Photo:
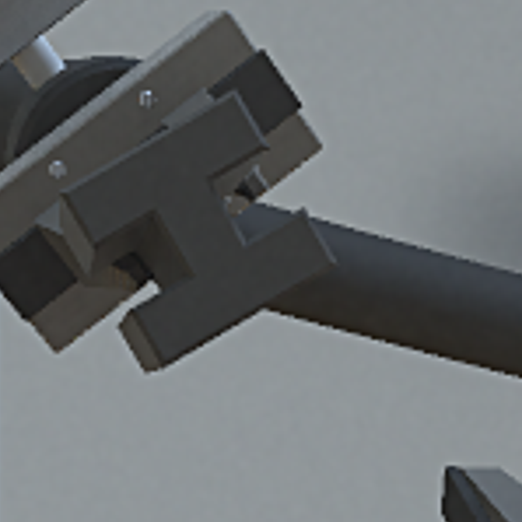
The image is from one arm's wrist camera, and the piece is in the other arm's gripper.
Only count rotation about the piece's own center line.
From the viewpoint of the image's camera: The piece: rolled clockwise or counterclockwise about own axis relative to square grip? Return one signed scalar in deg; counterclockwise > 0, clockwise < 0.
-7.1
